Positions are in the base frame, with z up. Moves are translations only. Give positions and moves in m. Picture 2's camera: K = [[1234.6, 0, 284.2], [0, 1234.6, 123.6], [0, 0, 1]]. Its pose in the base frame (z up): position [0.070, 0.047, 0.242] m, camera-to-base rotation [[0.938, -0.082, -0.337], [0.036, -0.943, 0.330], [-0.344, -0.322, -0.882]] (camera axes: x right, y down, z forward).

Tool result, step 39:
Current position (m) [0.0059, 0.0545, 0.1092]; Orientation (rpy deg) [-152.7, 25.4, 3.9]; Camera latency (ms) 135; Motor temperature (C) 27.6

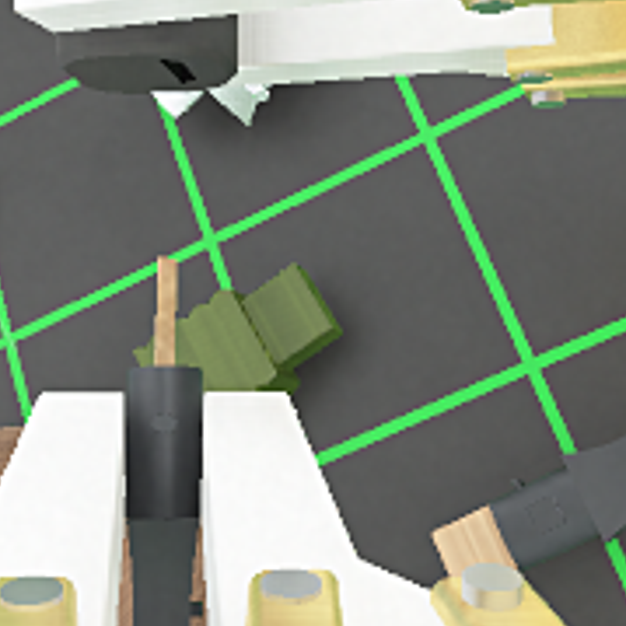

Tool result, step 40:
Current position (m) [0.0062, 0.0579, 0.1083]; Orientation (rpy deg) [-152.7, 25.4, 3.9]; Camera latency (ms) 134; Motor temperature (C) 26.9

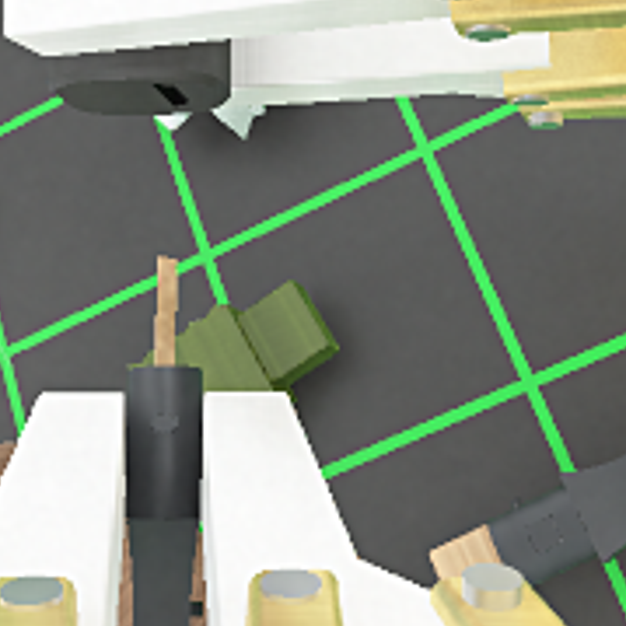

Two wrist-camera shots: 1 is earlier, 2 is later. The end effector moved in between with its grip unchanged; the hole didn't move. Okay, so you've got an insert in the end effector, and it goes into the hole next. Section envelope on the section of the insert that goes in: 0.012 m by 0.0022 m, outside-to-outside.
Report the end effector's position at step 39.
[0.0059, 0.0545, 0.1092]
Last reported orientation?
[-152.7, 25.4, 3.9]
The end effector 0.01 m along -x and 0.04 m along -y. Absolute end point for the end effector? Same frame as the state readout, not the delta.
[-0.0038, 0.0179, 0.1083]
